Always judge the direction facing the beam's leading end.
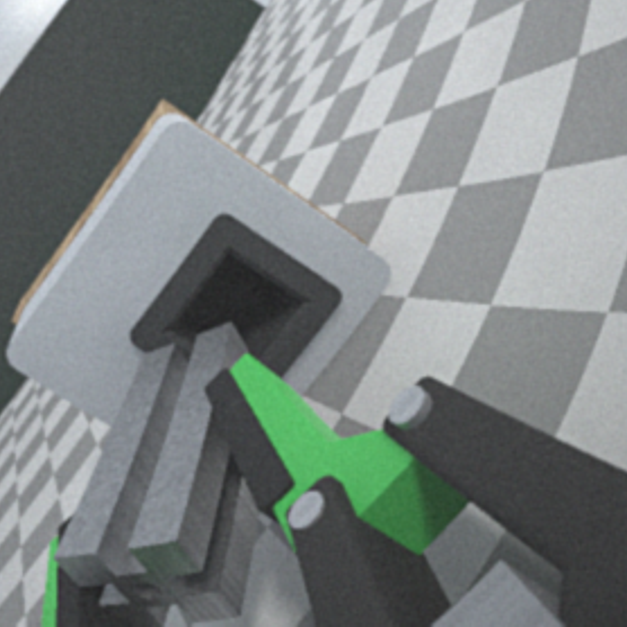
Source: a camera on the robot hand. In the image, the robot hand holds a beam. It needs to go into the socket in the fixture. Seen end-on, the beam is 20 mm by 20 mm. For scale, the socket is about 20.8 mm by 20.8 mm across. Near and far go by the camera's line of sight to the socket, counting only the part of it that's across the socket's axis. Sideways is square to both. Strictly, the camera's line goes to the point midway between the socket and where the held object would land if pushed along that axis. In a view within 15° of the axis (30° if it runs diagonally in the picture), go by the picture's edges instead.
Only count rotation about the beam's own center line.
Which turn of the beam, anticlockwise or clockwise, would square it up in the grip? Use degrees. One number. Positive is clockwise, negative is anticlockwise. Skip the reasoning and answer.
19
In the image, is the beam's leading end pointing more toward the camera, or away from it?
away
